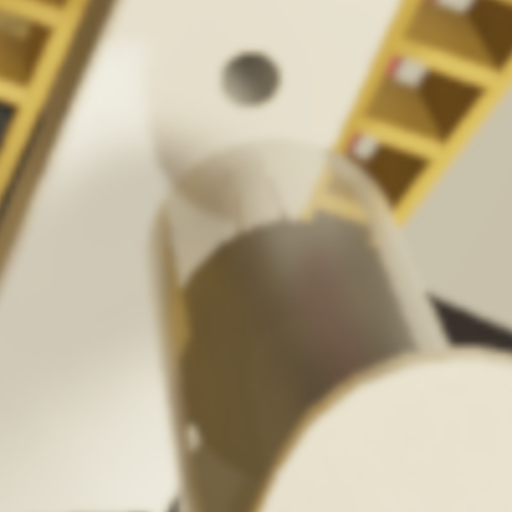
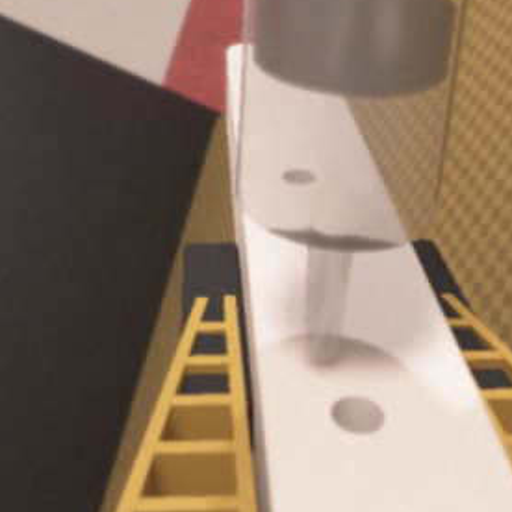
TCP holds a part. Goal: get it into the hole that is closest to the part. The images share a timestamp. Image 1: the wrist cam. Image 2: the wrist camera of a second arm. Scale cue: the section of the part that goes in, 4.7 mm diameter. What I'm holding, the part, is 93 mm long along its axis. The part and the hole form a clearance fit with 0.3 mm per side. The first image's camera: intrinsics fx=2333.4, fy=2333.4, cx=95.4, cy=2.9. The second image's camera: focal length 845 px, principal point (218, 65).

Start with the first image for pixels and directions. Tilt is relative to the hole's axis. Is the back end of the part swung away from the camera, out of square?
No

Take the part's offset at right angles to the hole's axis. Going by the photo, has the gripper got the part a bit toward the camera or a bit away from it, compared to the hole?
A bit away from the camera, 7 mm.

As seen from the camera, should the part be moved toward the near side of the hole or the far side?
near

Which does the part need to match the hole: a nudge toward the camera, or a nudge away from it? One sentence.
It needs a nudge toward the camera.

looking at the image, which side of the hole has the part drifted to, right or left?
left

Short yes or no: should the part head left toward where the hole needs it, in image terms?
No

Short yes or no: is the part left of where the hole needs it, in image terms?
Yes
